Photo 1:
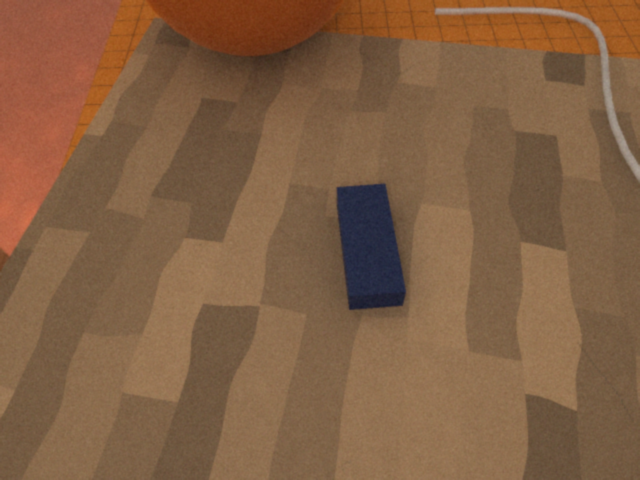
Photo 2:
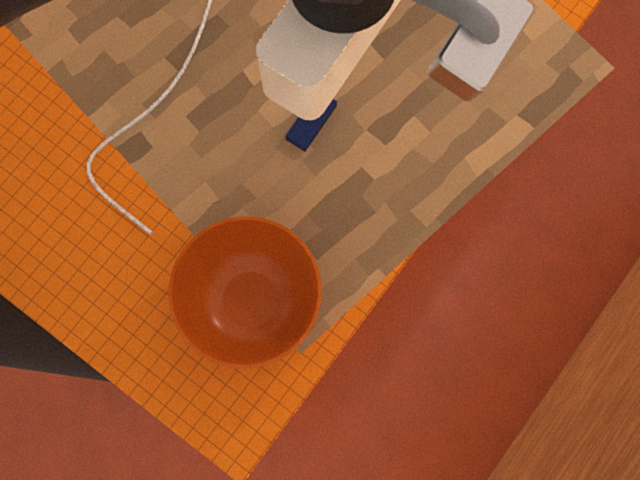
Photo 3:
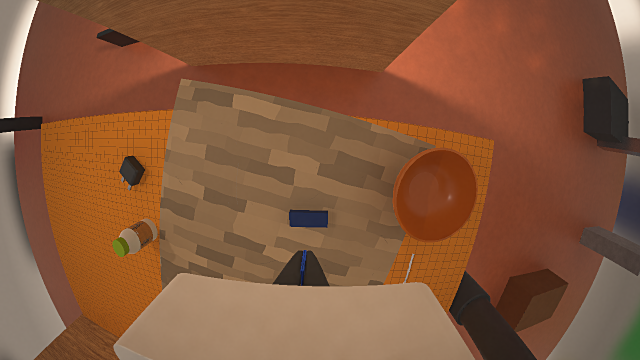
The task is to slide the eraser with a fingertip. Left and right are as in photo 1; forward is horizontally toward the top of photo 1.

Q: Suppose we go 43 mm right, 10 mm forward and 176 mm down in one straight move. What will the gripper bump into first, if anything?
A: The eraser
